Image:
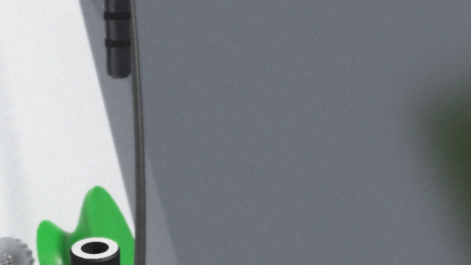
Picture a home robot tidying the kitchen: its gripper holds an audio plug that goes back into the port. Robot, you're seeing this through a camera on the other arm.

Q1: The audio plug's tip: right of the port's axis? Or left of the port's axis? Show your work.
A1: Tip at (118, 76), port at (94, 248)
Gap along the axis ≈ 25.2 mm
Pushed straight in, it lands at (122, 241)
Its miss has a component of 28.1 px right
Scale that way ≈ 6.64 px/mm
Offset = 28.1 / 6.64 = 4.2 mm
So: Right
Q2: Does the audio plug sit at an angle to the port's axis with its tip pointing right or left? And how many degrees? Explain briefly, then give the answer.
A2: Tip at (118, 76)
10 mm back along its center line: (116, 0)
If it were straight, that would be at (117, 0)
The difference has a component of 0.6 px left
At about 7.63 px/mm, that's 0.6 / 7.63 = 0.1 mm
Its rear end leans asin(0.1 / 10) = 1° that way, so its tip points right
So: Right, 1 degree
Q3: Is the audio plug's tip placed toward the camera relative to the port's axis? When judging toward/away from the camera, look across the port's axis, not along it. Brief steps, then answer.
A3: Tip at (118, 76), port at (94, 248)
Gap along the axis ≈ 25.2 mm
Pushed straight in, it lands at (122, 241)
Its miss has a component of 5.2 px away from the camera
Scale that way ≈ 2.96 px/mm
Offset = 5.2 / 2.96 = 1.8 mm
So: No
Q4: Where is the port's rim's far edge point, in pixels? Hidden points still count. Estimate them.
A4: (94, 241)
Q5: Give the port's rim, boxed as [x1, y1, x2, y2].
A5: [80, 241, 109, 254]
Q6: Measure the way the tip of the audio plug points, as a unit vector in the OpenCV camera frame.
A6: [0.00, 0.92, 0.38]
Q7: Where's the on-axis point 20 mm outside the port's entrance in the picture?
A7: (89, 118)
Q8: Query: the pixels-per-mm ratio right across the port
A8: 6.7
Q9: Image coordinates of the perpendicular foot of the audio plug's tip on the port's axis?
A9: (87, 80)
